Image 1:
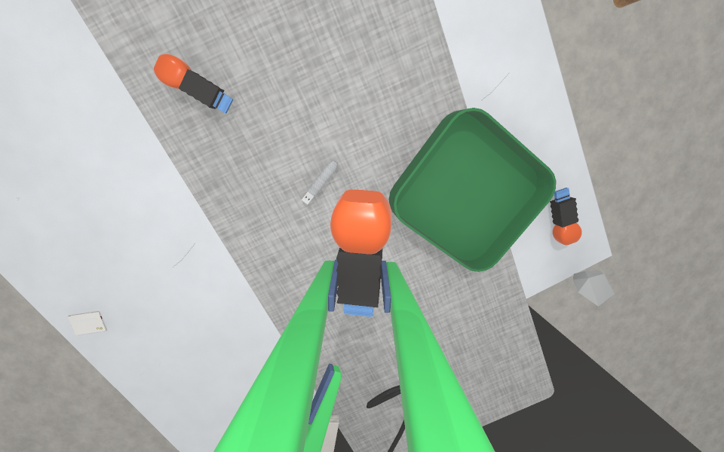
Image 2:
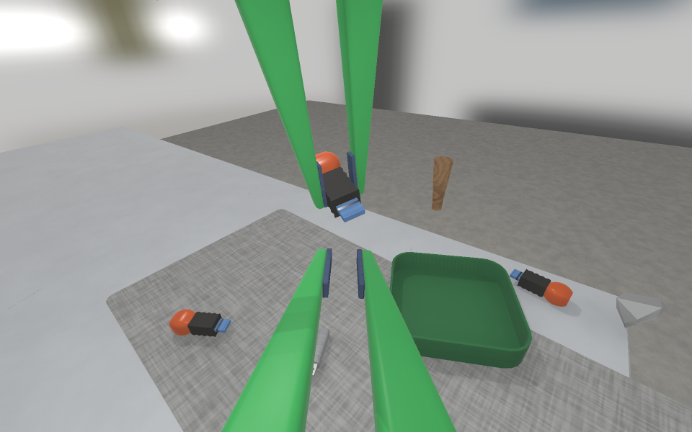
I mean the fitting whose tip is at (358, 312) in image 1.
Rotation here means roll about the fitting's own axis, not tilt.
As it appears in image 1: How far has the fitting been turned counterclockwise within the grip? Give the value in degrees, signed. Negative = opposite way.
-6

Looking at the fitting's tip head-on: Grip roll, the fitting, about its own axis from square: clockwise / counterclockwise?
Counterclockwise

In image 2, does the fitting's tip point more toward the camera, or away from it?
Toward

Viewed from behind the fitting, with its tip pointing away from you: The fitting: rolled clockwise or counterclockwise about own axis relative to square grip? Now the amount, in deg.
Clockwise, 6°
